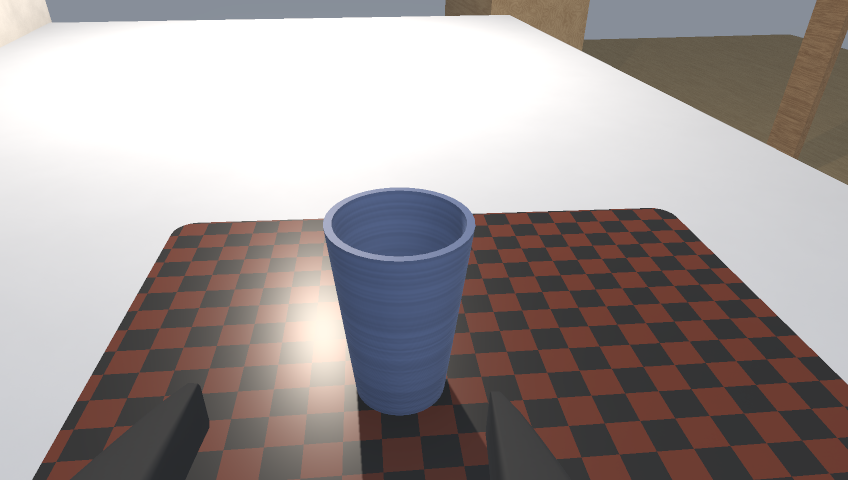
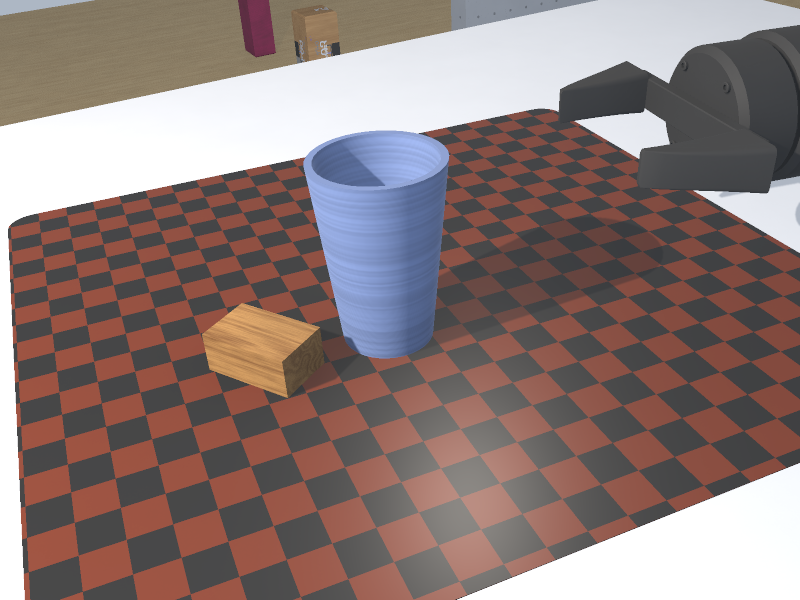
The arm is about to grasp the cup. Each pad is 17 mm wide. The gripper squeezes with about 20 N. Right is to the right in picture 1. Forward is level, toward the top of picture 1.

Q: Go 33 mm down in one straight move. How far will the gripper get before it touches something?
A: All the way
